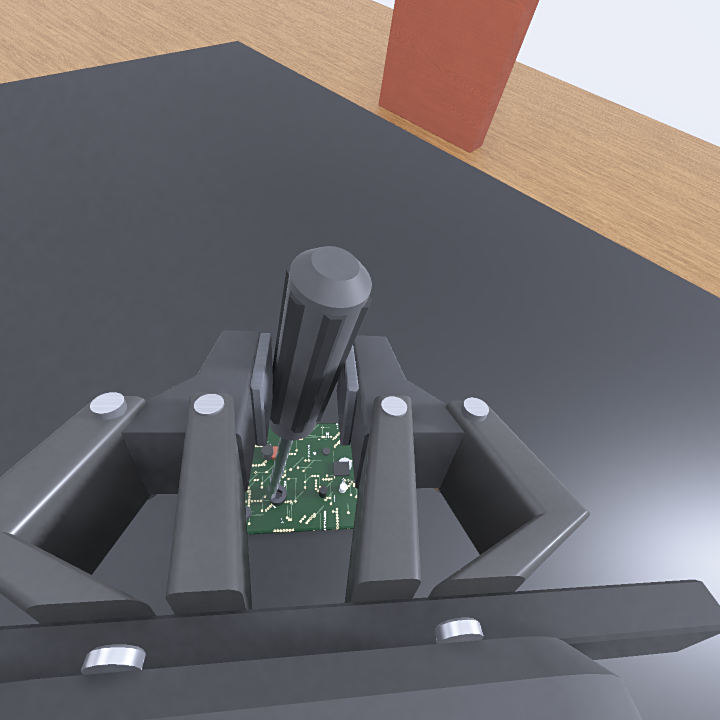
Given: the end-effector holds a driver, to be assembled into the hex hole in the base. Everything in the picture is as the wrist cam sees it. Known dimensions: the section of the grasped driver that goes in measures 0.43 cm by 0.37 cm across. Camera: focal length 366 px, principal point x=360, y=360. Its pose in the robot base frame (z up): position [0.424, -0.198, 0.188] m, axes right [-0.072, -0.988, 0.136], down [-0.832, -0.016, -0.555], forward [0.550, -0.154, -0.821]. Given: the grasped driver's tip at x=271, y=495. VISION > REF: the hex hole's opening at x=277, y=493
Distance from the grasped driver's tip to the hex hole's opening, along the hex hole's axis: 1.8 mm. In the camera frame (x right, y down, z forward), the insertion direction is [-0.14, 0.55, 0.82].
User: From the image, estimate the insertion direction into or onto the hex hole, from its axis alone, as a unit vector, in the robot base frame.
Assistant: [0.00, 0.00, -1.00]
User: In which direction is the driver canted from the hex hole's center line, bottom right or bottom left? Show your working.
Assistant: Bottom at x=271, y=495
50 mm back along its center line: x=281, y=459
If it were straight, that would be at x=262, y=460
The difference has a component of 18.4 px right
At about 2.81 px/mm, that's 18.4 / 2.81 = 6.5 mm
Its upper end leans asin(6.5 / 50) = 7° that way, so its bottom points left
=> left
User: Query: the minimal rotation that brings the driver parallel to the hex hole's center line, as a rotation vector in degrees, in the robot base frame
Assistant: [-8, 0, 0]
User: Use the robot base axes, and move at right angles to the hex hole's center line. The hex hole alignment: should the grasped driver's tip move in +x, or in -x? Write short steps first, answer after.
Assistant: Move right ≈ 2.8 mm, along [-0.07, -1.00, 0.00]
Move down in the image ≈ -1.1 mm, along [-1.00, 0.07, 0.00]
x: 2.8 × -0.07 + -1.1 × -1.0 = 0.9 mm
=> +x
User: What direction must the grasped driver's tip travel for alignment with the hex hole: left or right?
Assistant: right
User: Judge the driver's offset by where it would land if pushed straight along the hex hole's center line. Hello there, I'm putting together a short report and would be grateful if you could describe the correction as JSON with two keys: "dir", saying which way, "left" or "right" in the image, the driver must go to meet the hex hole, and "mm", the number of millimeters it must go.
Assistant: {"dir": "right", "mm": 2.8}
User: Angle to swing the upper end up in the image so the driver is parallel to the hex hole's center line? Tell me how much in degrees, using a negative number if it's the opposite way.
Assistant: -1
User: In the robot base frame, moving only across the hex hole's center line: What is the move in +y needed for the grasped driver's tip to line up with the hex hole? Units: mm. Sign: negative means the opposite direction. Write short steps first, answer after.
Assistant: Move right ≈ 2.8 mm, along [-0.07, -1.00, 0.00]
Move down in the image ≈ -1.1 mm, along [-1.00, 0.07, 0.00]
y: 2.8 × -1.0 + -1.1 × 0.07 = -2.9 mm
=> -2.9
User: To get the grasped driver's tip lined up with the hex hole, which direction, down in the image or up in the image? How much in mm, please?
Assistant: 1.1 mm up
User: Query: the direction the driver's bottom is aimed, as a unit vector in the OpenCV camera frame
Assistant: [-0.26, 0.55, 0.79]
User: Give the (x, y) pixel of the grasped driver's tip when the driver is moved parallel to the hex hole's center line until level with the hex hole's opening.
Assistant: x=271, y=495
